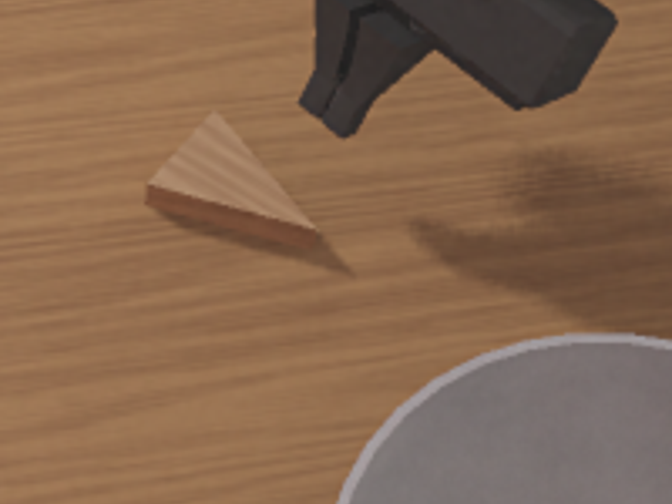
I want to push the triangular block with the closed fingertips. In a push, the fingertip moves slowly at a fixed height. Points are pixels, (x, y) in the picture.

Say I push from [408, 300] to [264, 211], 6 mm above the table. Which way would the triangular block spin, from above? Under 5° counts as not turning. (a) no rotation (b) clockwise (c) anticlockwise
a
